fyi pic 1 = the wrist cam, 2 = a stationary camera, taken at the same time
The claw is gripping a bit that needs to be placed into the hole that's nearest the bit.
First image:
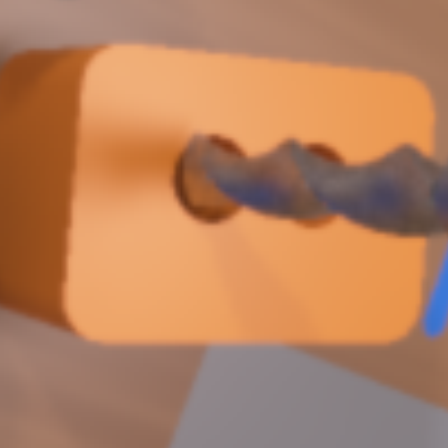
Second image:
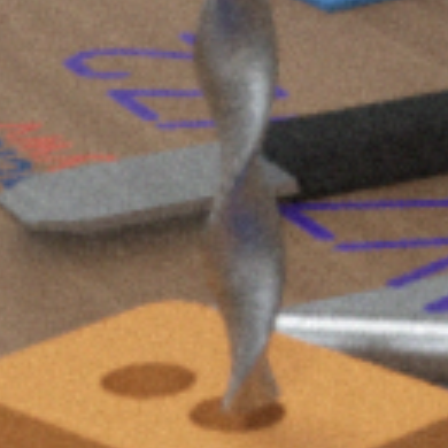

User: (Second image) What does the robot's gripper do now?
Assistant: Shift the bit 1.6 mm to the left and 3.5 mm further from the camera. Then push it straight in.
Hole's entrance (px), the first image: (213, 179)
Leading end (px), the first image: (198, 169)
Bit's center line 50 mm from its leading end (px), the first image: (417, 190)
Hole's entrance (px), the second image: (237, 413)
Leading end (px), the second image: (250, 401)
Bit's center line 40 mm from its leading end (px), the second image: (236, 70)
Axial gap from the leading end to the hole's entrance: 2.8 mm
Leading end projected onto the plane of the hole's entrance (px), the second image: (251, 424)
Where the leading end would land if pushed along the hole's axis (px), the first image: (189, 168)
